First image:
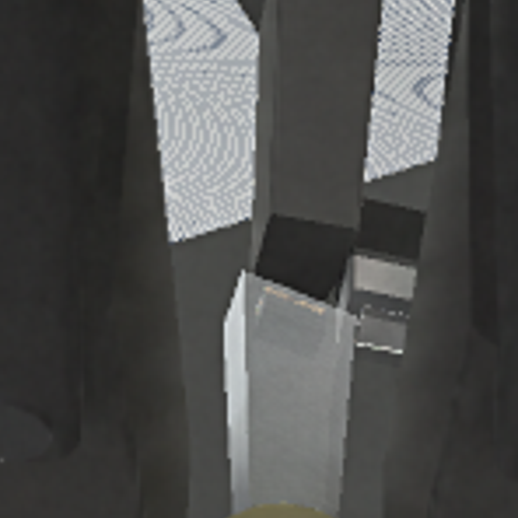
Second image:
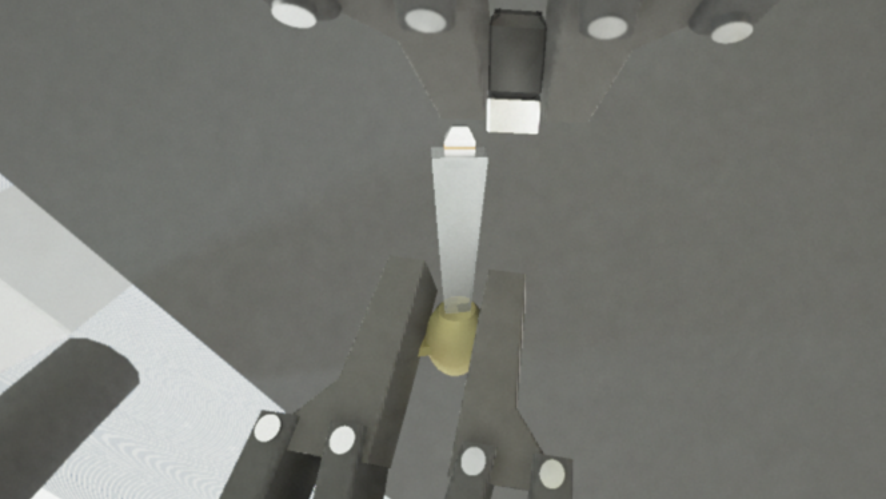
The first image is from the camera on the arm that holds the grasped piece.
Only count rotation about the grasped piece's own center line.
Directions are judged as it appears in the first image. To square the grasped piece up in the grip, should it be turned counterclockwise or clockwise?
Counterclockwise

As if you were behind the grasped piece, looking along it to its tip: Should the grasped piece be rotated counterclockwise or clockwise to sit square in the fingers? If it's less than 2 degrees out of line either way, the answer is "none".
Counterclockwise
